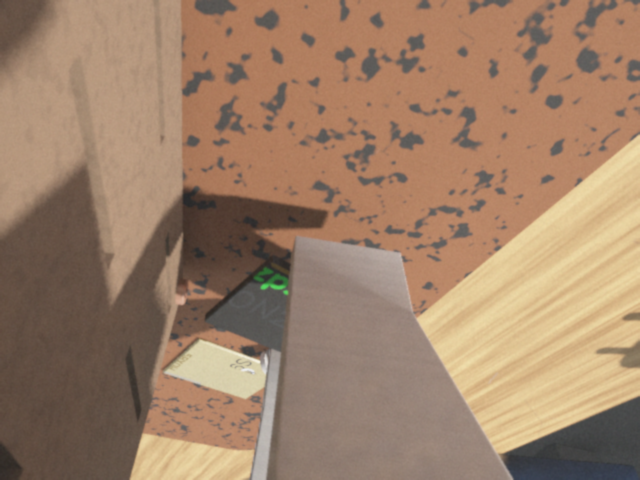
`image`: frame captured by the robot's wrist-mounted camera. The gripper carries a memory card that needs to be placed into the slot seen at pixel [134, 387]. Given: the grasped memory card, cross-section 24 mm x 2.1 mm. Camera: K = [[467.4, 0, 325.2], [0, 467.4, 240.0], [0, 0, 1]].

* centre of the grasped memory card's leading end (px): (236, 289)
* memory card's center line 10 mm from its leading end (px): (276, 308)
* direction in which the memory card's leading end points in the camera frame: [-0.75, -0.44, -0.50]
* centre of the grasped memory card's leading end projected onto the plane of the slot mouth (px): (166, 280)
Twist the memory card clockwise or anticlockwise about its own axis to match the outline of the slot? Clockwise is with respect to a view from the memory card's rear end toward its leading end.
anticlockwise
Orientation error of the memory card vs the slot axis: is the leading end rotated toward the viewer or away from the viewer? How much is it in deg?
26 degrees toward
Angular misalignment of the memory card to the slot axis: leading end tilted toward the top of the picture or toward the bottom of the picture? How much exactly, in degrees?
13 degrees up
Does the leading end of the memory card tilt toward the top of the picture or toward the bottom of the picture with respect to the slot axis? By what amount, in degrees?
13 degrees up
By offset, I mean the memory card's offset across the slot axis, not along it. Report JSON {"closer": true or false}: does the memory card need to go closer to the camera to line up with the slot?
{"closer": true}
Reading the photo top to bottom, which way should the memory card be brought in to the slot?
Toward the bottom
